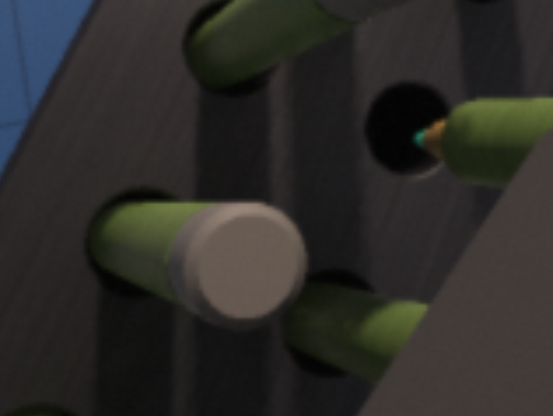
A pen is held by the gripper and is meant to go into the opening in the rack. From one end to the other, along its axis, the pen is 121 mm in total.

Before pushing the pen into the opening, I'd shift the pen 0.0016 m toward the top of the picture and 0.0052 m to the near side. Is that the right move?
No. That move goes the wrong way. Tilt the pen's tail end 4° toward the top of the picture and 2° to the near side, pivoting on its leading end. Move the pen 0.0016 m toward the top of the picture and 0.0052 m to the far side. Then slide it straight in.

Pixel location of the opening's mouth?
[411, 129]

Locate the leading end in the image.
[418, 139]

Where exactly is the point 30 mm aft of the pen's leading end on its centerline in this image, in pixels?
[512, 143]

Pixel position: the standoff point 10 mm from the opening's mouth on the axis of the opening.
[432, 125]

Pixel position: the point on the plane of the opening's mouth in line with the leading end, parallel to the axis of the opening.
[381, 145]
